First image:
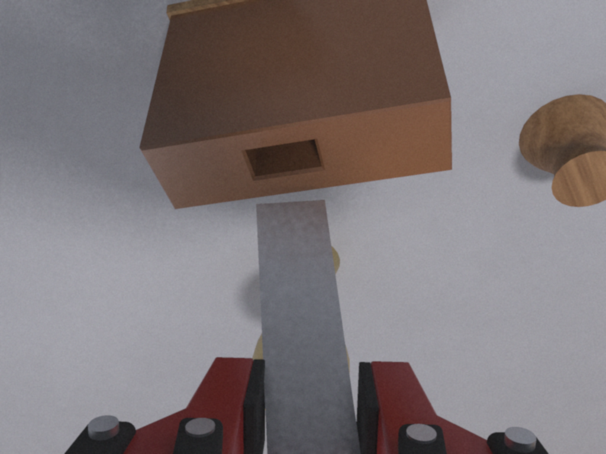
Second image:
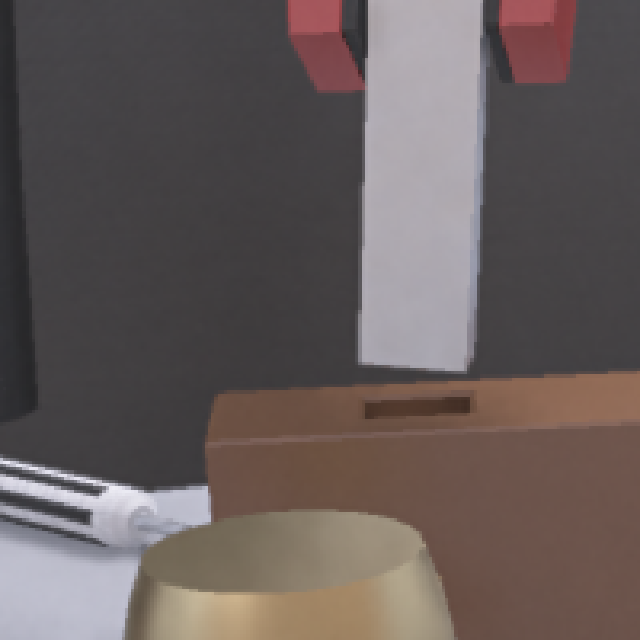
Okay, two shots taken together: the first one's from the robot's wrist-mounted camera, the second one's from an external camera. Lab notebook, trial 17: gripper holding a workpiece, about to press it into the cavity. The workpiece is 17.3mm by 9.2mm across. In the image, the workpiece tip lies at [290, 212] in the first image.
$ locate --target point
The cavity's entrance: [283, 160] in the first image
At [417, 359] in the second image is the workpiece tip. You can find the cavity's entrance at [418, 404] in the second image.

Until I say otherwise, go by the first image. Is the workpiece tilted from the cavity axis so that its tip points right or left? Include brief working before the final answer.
Tip at [290, 212]
50 mm back along its center line: [307, 399]
If it were straight, that would be at [288, 399]
The difference has a component of 19.1 px right
At about 4.88 px/mm, that's 19.1 / 4.88 = 3.9 mm
Its tail end leans asin(3.9 / 50) = 4° that way, so its tip points left
Answer: Left
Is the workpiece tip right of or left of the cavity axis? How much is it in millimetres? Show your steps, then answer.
Tip at [290, 212], cavity at [283, 160]
Gap along the axis ≈ 10.8 mm
Pushed straight in, it lands at [291, 182]
Its miss has a component of 7.5 px right
Scale that way ≈ 3.8 px/mm
Offset = 7.5 / 3.8 = 2.0 mm
Answer: 2.0 mm right
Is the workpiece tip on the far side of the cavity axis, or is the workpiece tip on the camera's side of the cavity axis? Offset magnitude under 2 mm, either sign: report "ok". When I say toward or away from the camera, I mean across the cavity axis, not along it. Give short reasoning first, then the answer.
The first image: tip at [290, 212], cavity at [283, 160]
The second image: tip at [417, 359], cavity at [418, 404]
Let g be the gap along the axis, d the offset away from the first image's camera, and s the offset to the right in the first image
s ≈ 2.0 mm
In the first image it looks 13.4 mm out along the axis: 0.71 g + 0.71 d - 0.01 s = 13.4
In the second image it looks 7.3 mm out along the axis: 0.94 g - 0.33 d - 0.07 s = 7.3
Solving: g = 10.8 mm, d = 8.1 mm
Answer: Far side
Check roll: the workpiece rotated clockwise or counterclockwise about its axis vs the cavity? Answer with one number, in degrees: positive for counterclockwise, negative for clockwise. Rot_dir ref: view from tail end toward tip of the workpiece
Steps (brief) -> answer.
Across its tip, its midline runs from [257, 215] to [324, 210]
Matched to the cavity, that would run from [258, 219] to [323, 206]
So it's rolled about 12° clockwise
Answer: -12
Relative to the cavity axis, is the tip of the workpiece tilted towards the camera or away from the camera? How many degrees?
0 degrees
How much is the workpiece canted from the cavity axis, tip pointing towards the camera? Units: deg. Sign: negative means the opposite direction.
0
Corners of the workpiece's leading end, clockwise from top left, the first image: [256, 203], [324, 199], [323, 222], [258, 226]
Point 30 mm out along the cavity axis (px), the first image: [281, 254]
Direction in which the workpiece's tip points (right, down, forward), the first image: [-0.08, -0.78, 0.62]
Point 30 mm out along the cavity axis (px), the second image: [410, 232]
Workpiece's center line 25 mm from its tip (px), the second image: [422, 211]
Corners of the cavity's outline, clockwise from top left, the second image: [364, 397], [469, 391], [473, 411], [364, 417]
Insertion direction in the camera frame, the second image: [0.03, 0.95, 0.32]
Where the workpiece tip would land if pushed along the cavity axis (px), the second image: [420, 421]
